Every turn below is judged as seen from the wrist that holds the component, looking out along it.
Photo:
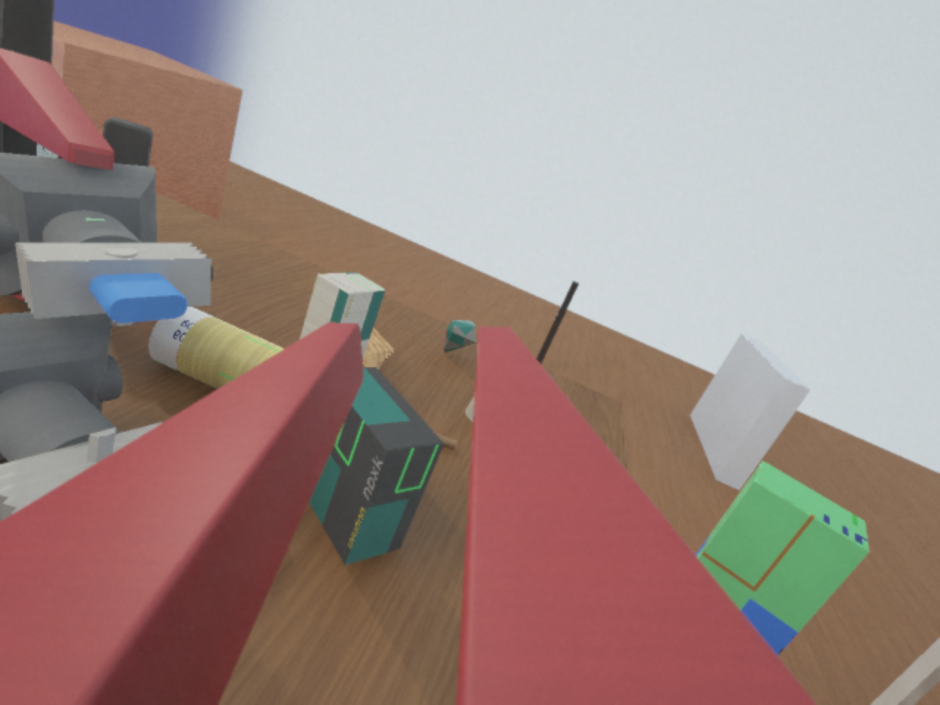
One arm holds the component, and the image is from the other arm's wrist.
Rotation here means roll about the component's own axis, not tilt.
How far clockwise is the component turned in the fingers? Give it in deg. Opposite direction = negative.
7
